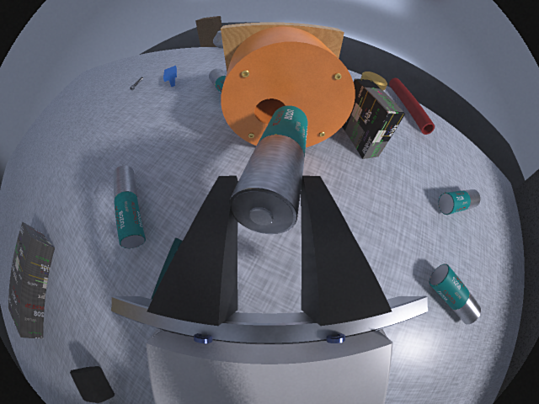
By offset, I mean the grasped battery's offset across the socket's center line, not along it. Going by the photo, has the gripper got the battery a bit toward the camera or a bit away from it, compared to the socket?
A bit toward the camera, 4.4 mm.
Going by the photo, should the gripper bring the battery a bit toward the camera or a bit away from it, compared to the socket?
A bit away from the camera, 4.4 mm.
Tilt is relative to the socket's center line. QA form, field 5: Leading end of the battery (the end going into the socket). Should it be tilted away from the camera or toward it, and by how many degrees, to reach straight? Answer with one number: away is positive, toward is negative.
-19°
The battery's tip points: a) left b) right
b
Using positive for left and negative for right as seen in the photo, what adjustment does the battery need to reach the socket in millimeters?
+10.8 mm
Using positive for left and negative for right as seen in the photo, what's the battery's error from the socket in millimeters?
-10.8 mm
